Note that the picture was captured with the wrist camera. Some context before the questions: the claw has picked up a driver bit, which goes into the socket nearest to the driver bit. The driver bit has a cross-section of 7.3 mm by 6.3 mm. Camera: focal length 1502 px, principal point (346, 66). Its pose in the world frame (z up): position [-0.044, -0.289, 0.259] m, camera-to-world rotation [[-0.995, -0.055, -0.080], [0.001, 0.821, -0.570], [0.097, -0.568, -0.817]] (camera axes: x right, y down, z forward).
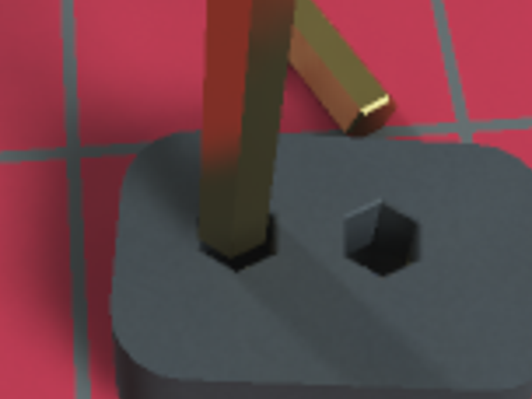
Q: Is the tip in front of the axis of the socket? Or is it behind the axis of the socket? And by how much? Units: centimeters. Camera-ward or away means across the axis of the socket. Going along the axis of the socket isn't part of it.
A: 0.05 cm behind

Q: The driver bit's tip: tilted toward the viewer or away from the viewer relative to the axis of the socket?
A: Away

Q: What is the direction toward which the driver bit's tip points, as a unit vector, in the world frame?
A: [0.00, -0.08, -1.00]

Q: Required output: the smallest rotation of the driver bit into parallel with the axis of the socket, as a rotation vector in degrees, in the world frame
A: [4, 0, 0]

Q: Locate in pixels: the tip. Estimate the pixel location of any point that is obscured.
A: (232, 225)

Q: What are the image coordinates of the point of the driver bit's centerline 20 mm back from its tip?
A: (240, 126)

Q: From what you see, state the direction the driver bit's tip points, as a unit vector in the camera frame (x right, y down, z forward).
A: [-0.10, 0.50, 0.86]

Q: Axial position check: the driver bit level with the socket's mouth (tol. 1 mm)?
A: Yes

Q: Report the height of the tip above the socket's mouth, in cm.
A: 0.04

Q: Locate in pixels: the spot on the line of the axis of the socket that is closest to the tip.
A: (238, 229)

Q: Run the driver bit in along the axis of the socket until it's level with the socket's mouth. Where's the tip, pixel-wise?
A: (232, 226)
